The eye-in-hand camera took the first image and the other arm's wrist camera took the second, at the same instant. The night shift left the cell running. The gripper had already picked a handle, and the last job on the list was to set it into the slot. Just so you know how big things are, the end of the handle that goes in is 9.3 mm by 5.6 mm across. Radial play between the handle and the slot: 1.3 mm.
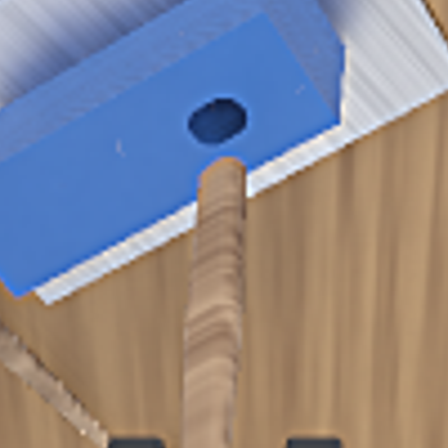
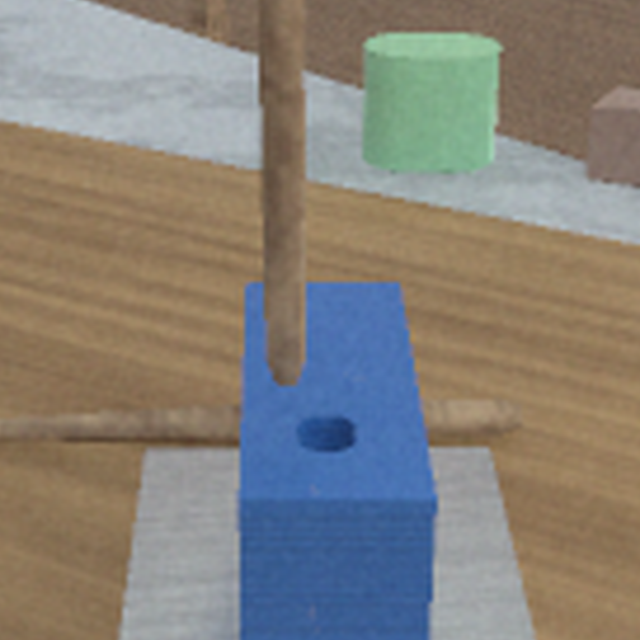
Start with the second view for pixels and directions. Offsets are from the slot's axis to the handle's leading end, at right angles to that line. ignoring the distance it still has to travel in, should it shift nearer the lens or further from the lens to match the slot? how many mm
nearer the lens, 2 mm
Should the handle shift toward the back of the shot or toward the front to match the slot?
Toward the front
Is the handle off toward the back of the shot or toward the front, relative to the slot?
Toward the back
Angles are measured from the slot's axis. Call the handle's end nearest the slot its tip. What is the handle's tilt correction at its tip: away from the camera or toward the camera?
The tip needs 5° toward the camera.
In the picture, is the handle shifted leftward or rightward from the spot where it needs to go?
It's shifted leftward.
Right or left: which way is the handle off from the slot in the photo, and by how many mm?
Left, 6 mm
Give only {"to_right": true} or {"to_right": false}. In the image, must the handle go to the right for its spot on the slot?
{"to_right": true}
